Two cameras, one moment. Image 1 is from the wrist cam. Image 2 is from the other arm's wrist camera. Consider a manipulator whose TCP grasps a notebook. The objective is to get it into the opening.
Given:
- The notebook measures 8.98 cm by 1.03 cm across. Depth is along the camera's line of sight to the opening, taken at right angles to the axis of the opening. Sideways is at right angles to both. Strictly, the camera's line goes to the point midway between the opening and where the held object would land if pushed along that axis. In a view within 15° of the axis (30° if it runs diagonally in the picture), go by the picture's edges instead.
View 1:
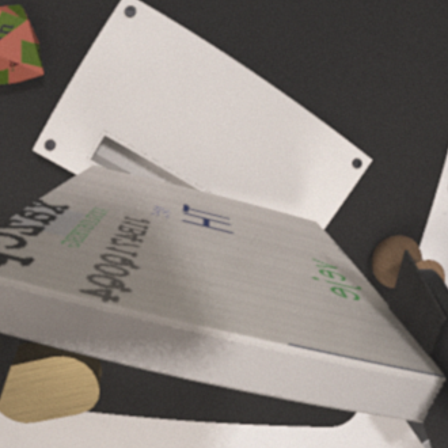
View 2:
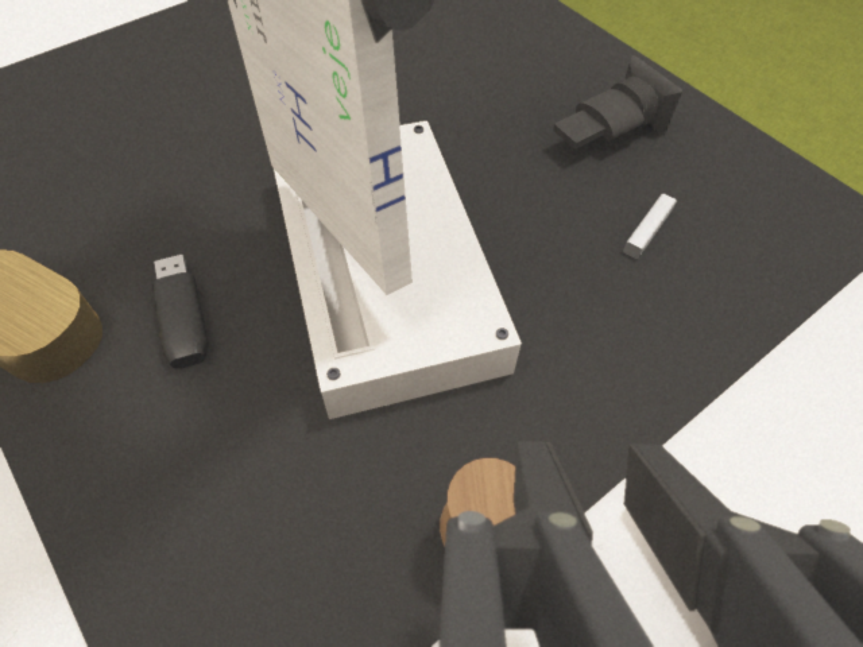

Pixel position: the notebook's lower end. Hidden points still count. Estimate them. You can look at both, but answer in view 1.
[202, 204]
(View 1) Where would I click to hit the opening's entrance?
[191, 201]
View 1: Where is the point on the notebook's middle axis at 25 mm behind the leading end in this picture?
[202, 219]
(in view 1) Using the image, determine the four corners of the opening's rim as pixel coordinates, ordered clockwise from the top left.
[104, 134], [284, 242], [269, 263], [90, 159]
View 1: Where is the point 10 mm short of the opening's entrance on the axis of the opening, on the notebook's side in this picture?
[194, 208]
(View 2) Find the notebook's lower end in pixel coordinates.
[335, 220]
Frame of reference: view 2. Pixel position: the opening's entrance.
[329, 254]
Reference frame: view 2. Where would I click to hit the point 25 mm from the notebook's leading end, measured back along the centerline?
[325, 164]
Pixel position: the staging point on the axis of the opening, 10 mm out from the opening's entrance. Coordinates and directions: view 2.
[326, 237]
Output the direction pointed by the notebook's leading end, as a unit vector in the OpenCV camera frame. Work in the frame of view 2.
[0.03, 0.65, 0.76]
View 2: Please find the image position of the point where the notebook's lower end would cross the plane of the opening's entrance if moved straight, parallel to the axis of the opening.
[340, 251]
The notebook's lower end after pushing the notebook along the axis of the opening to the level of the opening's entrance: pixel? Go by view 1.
[197, 192]
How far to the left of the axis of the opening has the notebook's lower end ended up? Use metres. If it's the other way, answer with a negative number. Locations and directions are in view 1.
-0.0037
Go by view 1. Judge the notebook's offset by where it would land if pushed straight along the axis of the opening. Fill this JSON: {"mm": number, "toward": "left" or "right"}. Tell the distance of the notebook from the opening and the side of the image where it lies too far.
{"mm": 3.7, "toward": "right"}
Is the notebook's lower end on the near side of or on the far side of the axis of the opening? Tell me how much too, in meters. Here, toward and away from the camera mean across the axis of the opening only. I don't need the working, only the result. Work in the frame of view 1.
0.0026 m to the near side
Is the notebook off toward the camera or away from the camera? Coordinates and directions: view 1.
toward the camera
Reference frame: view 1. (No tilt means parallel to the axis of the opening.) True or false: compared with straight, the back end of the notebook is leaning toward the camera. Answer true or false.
true
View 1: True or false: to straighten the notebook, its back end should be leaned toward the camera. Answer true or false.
false
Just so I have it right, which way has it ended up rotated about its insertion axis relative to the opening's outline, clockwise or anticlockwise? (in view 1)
Anticlockwise
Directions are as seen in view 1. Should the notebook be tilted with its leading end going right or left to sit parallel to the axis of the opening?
Left
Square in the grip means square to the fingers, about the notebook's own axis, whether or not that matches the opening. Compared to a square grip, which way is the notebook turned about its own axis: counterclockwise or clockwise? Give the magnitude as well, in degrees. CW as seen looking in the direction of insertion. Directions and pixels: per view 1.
14° clockwise
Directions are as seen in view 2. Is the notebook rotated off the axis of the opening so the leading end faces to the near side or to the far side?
Near side
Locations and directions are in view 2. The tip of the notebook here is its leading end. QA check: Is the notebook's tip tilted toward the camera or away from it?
The tip is tilted 8° toward the camera.
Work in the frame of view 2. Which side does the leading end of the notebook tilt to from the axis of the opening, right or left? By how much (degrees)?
1° right
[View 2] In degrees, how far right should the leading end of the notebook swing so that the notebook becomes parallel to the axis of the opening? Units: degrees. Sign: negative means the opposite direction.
-1
